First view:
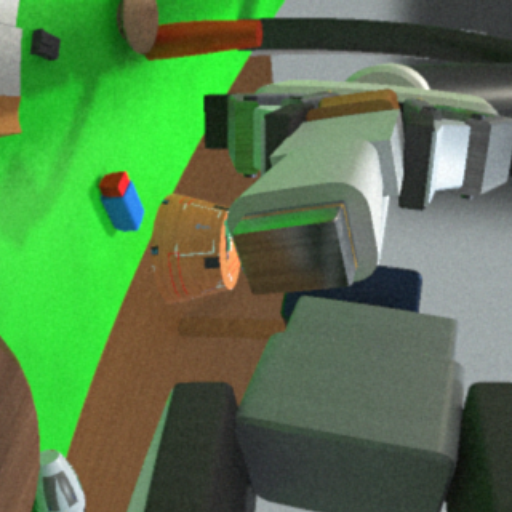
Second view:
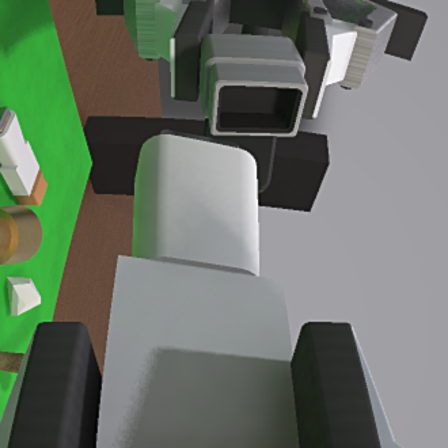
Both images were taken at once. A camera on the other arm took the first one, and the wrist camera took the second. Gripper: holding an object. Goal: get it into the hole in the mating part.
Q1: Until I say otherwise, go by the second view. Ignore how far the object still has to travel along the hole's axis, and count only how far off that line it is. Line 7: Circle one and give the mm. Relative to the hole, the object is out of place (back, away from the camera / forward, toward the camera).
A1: Back, away from the camera, 2.0 mm
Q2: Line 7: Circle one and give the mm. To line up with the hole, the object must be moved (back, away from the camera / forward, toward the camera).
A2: Forward, toward the camera, 2.0 mm
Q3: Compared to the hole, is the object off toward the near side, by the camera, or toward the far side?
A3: Toward the far side, 2.0 mm.
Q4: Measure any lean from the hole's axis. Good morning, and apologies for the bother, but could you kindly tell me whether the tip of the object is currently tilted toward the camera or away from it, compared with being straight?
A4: Away
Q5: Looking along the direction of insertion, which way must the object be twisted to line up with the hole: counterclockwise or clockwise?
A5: counterclockwise
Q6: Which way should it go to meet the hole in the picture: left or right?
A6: Right
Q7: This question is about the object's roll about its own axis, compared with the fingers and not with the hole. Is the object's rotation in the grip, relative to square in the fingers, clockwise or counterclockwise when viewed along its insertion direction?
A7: Clockwise
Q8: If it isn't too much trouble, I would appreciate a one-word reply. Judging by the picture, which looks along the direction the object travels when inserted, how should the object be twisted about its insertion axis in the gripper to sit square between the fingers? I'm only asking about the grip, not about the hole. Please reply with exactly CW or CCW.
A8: CCW
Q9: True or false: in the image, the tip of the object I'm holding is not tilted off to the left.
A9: True
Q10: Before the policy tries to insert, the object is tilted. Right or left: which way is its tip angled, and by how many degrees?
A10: Right, 2 degrees
